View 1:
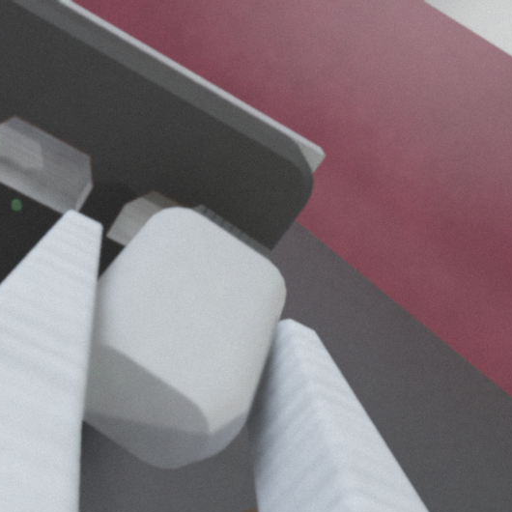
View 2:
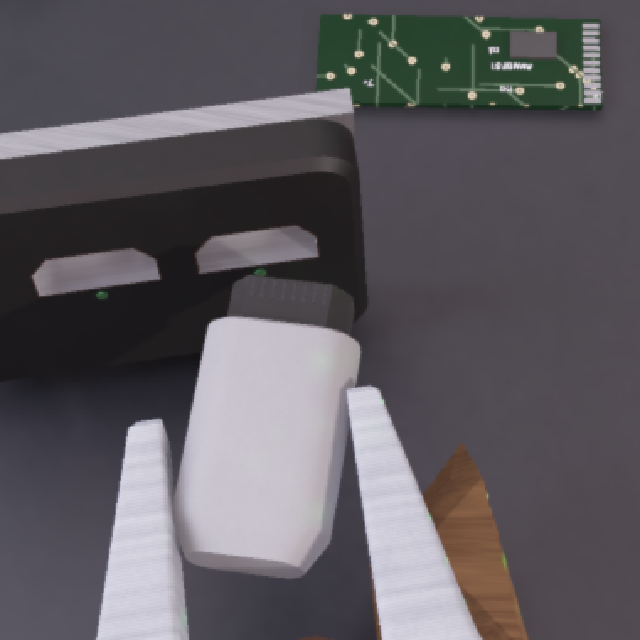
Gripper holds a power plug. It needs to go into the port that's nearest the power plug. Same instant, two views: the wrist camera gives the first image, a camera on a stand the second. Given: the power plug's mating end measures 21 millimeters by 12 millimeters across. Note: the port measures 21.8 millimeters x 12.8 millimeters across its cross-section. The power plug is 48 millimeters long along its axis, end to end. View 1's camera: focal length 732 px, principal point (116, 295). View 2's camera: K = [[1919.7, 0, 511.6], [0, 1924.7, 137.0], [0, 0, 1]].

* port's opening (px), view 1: (170, 235)
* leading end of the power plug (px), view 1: (219, 253)
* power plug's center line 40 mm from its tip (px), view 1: (152, 371)
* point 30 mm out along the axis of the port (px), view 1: (176, 317)
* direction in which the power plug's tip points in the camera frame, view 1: [0.34, -0.44, 0.83]
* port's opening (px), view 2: (256, 248)
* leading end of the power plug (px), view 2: (293, 291)
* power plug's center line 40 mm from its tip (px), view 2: (253, 514)
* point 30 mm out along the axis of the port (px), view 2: (275, 398)
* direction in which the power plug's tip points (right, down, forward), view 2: [0.12, -0.89, 0.43]
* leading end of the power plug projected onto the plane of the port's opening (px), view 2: (285, 226)
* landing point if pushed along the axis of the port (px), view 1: (213, 221)
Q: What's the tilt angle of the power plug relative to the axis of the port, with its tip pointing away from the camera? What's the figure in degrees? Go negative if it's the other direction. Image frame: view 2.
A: -7
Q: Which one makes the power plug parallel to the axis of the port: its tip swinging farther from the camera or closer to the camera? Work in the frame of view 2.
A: farther
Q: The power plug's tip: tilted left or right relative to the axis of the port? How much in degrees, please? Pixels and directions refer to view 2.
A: right, 17 degrees
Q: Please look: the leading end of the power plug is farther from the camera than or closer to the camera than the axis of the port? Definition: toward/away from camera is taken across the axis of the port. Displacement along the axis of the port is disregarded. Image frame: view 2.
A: closer
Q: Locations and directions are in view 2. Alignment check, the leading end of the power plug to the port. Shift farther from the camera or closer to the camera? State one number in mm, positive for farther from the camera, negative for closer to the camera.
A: 7
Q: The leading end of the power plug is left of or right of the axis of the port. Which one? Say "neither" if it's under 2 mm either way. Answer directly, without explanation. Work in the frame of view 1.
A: right
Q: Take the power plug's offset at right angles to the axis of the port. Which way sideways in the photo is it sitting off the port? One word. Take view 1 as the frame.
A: right
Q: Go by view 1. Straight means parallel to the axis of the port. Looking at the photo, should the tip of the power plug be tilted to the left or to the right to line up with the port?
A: To the left.
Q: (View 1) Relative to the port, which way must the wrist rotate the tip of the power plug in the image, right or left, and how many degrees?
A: Left, 17 degrees
